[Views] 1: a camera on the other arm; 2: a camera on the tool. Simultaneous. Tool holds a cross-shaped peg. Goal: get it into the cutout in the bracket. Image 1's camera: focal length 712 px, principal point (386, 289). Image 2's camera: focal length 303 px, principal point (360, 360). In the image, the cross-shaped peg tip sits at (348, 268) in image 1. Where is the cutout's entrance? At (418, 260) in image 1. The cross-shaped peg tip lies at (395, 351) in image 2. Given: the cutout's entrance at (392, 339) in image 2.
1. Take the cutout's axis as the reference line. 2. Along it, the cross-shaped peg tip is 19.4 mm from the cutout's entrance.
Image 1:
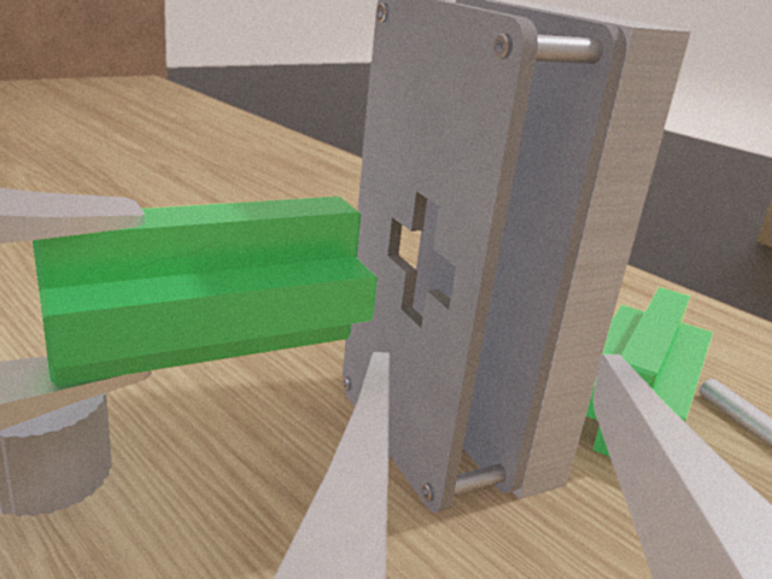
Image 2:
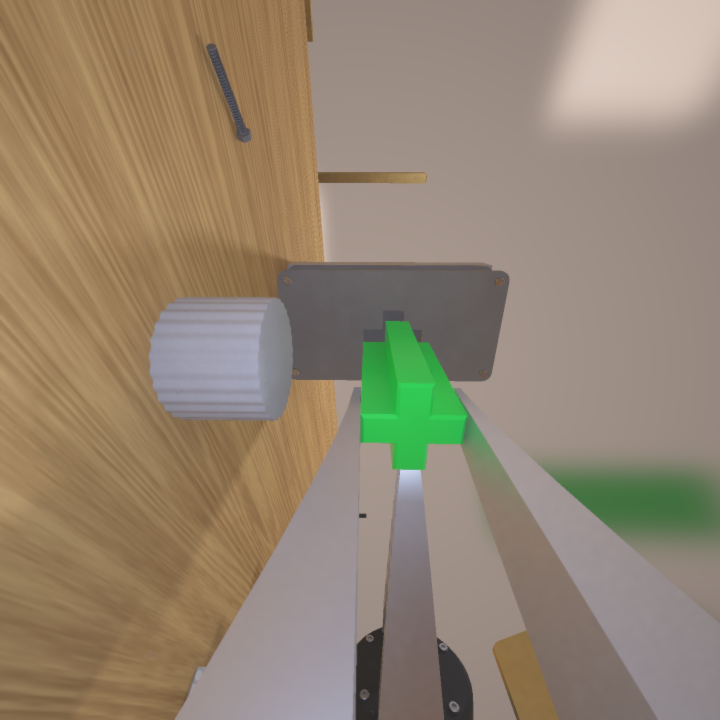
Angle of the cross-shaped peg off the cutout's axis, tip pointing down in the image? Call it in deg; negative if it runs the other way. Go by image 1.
-1

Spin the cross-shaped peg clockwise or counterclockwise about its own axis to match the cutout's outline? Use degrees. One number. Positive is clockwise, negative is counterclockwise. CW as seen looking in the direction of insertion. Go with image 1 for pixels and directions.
0
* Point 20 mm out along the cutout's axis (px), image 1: (345, 268)
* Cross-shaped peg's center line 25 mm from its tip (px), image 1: (245, 279)
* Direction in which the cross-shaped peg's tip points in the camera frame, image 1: [0.89, -0.12, 0.44]
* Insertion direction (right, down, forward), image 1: [0.89, -0.11, 0.44]
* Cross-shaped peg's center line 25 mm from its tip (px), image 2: (399, 372)
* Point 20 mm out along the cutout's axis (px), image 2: (395, 352)
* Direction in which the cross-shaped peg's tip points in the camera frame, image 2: [0.02, -0.40, 0.92]
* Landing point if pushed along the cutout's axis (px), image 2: (392, 339)
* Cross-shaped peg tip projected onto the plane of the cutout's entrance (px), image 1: (418, 261)
